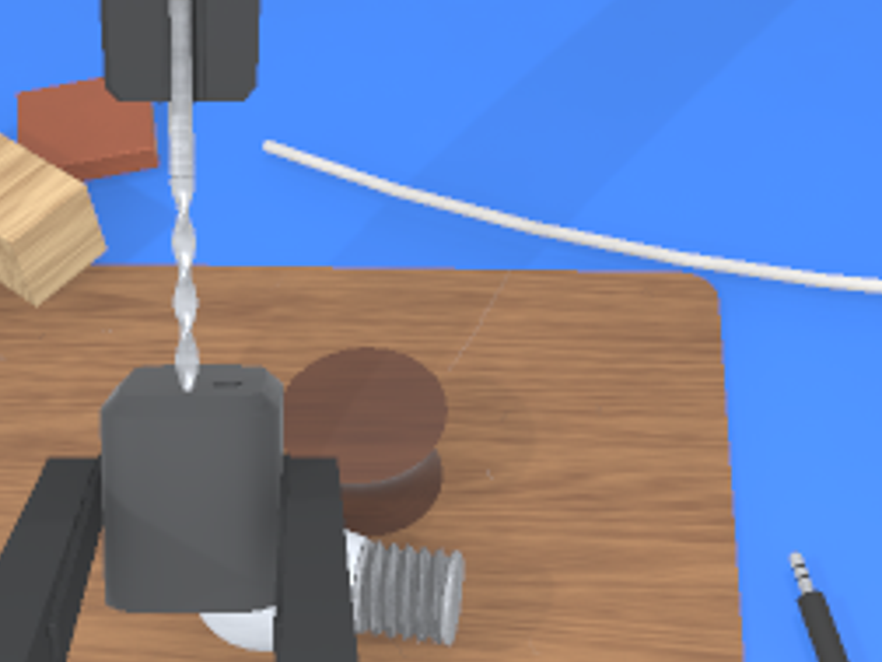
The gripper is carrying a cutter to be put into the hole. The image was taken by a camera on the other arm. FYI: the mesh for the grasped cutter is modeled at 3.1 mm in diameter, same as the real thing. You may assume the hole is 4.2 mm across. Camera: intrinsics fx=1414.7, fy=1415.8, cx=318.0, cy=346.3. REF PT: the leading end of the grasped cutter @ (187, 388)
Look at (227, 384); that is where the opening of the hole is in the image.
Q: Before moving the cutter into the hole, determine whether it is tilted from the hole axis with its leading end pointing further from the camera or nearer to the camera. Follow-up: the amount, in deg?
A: 2° further
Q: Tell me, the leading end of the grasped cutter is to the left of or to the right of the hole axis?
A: Left
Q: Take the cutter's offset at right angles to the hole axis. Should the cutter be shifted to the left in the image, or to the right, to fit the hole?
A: It should be shifted to the right.
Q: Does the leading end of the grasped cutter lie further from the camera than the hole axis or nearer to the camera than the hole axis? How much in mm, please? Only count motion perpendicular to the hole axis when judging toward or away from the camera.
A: Unclear from this view: probably between 5.0 mm nearer and 6.0 mm further. I'd look again from closer, or from another side.
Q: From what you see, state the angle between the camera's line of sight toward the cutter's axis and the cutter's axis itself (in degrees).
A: 77
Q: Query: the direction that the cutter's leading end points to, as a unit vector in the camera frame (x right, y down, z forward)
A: [0.01, 0.98, 0.19]
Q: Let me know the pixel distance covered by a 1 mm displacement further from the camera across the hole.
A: 1.4
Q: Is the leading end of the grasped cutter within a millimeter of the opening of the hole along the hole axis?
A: Yes
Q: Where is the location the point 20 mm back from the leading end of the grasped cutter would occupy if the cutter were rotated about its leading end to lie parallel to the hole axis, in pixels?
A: (185, 235)
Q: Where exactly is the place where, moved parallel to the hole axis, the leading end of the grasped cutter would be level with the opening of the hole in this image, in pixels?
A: (187, 389)
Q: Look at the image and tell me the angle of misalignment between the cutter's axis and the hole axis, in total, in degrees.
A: 2
